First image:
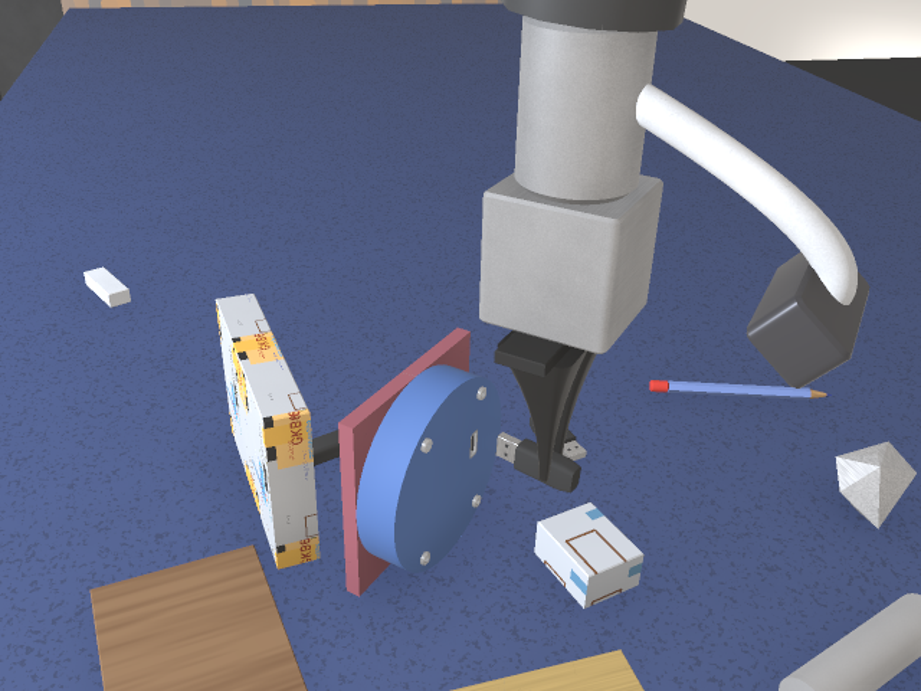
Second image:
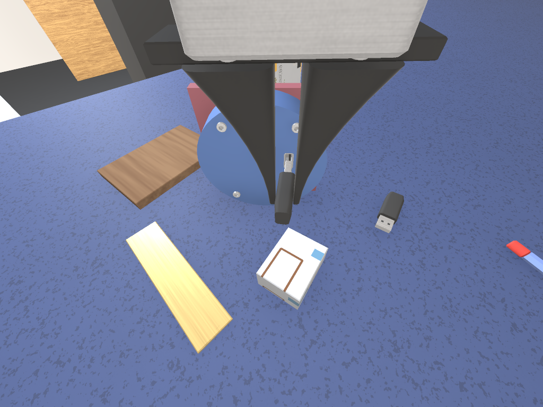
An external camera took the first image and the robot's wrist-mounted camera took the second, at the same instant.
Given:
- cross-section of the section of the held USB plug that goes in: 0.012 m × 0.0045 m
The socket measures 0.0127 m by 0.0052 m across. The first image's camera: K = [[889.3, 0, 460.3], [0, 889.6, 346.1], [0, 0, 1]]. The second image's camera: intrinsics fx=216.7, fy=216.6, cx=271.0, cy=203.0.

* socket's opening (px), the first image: [473, 444]
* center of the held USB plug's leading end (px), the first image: [499, 443]
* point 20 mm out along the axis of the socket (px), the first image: [509, 457]
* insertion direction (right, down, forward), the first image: [-0.86, -0.28, 0.43]
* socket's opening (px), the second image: [288, 160]
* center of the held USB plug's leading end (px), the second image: [288, 167]
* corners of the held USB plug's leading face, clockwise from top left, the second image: [285, 160], [292, 160], [291, 173], [285, 173]
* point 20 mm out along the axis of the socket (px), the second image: [288, 179]
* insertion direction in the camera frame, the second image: [0.05, -0.78, 0.63]
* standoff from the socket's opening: 14 mm
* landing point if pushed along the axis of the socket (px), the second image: [288, 154]
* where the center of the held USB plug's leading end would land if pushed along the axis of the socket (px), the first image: [474, 434]

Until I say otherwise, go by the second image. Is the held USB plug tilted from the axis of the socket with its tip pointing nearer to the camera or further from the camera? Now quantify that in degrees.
nearer, 2 degrees

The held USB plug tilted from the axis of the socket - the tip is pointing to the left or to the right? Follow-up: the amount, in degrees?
right, 5 degrees

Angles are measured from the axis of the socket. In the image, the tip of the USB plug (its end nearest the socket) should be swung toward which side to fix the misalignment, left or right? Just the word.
left

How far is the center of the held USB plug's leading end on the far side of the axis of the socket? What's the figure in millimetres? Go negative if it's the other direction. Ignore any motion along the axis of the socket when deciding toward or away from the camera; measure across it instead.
-6

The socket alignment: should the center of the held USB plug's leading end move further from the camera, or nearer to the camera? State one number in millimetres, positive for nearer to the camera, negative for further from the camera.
-6

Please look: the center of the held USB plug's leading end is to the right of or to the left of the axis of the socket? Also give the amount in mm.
0 mm

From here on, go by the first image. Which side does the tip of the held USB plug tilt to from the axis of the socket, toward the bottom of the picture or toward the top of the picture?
up

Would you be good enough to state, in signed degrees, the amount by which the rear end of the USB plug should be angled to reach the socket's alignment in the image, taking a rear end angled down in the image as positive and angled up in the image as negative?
-4°
